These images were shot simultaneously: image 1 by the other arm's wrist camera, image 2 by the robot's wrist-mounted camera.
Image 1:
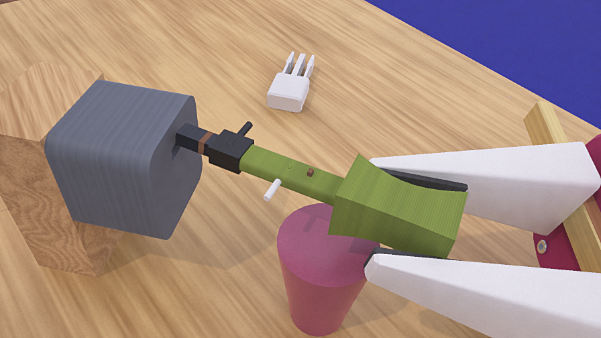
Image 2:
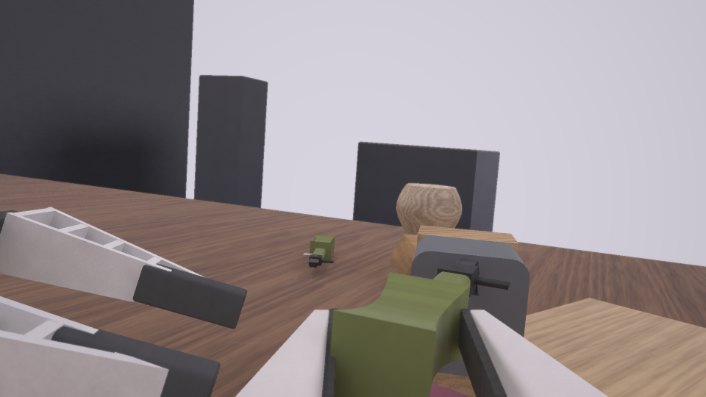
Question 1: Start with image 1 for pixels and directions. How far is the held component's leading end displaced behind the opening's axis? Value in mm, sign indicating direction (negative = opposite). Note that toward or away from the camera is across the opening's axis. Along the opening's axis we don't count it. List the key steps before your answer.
Image 1: leading end at (181, 132), opening at (176, 148)
Image 2: leading end at (468, 265), opening at (466, 287)
Let g be the gap along the axis, d the offset away from image 1's camera, and s the offset downward in image 1
s ≈ -5.3 mm
In image 1 it looks 0.6 mm out along the axis: 0.94 g + 0.35 d + 0.01 s = 0.6
In image 2 it looks -6.7 mm out along the axis: 0.24 g + 0.81 d + 0.53 s = -6.7
Solving: g = 2.8 mm, d = -5.6 mm
Answer: -5.6
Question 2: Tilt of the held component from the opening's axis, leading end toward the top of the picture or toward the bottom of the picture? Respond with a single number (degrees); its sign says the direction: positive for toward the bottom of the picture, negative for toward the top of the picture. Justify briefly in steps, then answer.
Leading end at (181, 132)
50 mm back along its center line: (329, 188)
If it were straight, that would be at (339, 161)
The difference has a component of 28.1 px toward the bottom of the picture
At about 3.41 px/mm, that's 28.1 / 3.41 = 8.2 mm
Its rear end leans asin(8.2 / 50) = 9° that way, so its leading end points toward the top of the picture
Answer: -9
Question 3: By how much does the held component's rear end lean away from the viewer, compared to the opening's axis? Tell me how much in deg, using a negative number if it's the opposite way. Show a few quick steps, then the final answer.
If it were straight, the held component would be seen about 70° from end-on
It's seen about 62° from end-on
Its rear end leans 70 - 62 = 8° toward the viewer, so its leading end points away from the viewer
Answer: -8
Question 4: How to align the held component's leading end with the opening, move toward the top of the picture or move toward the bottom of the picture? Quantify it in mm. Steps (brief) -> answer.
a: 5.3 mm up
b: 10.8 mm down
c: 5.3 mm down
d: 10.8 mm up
Leading end at (181, 132), opening at (176, 148)
Gap along the axis ≈ 2.7 mm
Pushed straight in, it lands at (172, 130)
Its miss has a component of 16.8 px toward the top of the picture
Scale that way ≈ 3.15 px/mm
Offset = 16.8 / 3.15 = 5.3 mm
Answer: c
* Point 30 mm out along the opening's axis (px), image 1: (266, 165)
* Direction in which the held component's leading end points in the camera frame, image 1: [-0.91, -0.34, 0.24]
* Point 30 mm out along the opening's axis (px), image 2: (470, 315)
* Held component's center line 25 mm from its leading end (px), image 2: (452, 284)
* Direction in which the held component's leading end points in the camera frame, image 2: [0.37, -0.09, 0.92]
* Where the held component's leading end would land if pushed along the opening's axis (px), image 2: (468, 263)
